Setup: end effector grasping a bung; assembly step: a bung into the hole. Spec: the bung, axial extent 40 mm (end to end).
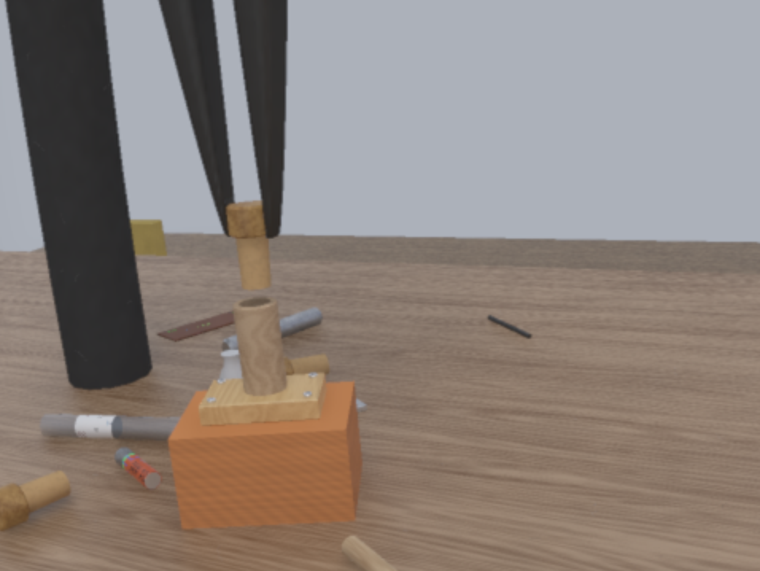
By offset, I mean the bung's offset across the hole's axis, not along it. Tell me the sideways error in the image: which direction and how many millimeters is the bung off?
Right, 2.0 mm
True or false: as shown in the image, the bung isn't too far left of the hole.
True
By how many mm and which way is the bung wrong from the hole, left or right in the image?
2.0 mm right
